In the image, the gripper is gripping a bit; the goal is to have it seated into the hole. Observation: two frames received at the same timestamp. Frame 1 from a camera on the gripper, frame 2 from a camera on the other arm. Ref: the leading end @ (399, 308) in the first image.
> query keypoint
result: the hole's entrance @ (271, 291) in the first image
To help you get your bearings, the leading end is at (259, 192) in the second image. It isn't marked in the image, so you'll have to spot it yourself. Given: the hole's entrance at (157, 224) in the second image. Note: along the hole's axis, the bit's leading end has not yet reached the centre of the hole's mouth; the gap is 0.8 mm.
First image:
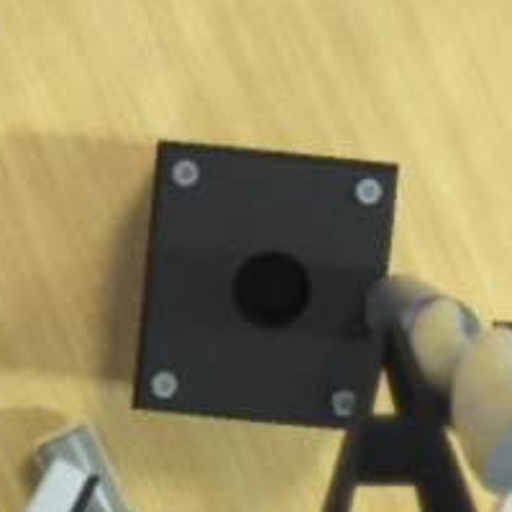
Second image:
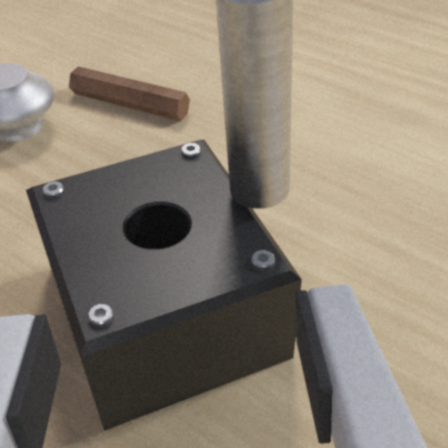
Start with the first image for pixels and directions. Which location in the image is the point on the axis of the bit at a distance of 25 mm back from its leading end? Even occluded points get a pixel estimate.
(418, 325)
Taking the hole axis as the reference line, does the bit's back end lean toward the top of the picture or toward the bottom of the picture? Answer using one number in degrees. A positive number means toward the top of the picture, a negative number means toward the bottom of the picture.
0
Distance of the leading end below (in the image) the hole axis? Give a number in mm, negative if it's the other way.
3
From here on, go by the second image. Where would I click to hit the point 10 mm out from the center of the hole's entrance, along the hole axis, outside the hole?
(152, 187)
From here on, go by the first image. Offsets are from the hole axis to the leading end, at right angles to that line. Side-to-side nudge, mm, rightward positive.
-22 mm
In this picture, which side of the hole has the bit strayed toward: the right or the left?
It has strayed toward the right.
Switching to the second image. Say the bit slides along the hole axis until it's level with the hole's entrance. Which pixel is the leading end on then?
(259, 195)
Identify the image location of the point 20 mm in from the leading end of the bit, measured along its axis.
(257, 112)
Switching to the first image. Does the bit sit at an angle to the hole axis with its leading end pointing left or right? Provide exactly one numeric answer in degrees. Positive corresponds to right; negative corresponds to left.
3
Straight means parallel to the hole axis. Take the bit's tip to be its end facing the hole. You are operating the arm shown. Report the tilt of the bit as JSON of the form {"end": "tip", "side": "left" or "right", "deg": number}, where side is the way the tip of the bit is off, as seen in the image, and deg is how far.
{"end": "tip", "side": "right", "deg": 3}
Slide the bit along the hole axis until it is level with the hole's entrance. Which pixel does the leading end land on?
(398, 307)
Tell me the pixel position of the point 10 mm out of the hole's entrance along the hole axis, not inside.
(274, 296)
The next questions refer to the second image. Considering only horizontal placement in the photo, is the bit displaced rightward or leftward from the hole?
It's displaced rightward.
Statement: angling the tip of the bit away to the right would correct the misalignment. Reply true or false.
false
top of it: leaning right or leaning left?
left
